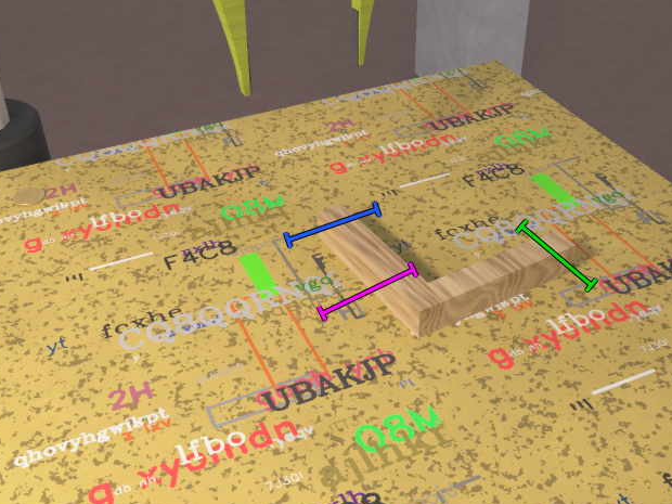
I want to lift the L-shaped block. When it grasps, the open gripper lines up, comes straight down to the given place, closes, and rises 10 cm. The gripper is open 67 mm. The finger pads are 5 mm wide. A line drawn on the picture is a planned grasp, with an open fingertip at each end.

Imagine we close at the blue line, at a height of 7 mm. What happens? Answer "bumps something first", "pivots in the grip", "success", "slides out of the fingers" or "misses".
success
